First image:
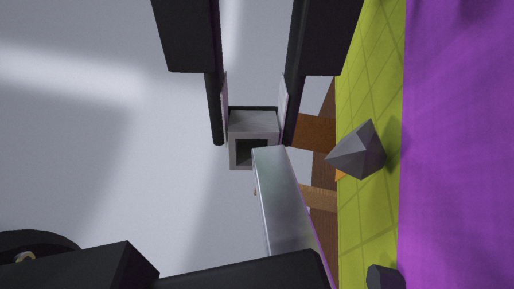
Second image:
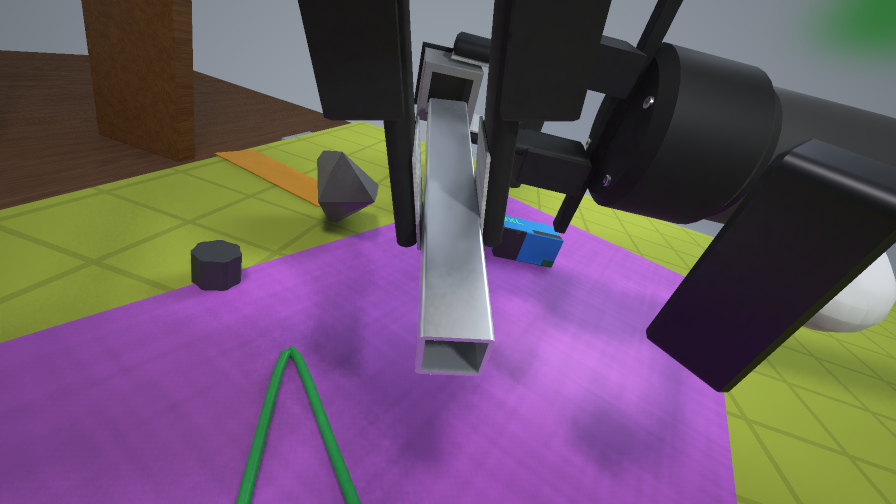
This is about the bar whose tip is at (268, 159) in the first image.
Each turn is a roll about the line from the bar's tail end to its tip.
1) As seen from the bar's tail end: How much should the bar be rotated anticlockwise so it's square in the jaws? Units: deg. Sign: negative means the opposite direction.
6.2
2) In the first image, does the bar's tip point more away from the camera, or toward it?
Away
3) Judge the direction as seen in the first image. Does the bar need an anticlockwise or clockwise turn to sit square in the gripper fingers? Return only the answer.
Anticlockwise
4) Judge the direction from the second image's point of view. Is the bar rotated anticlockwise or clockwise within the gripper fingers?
Clockwise
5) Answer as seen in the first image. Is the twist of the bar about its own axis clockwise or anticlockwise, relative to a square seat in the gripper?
Clockwise
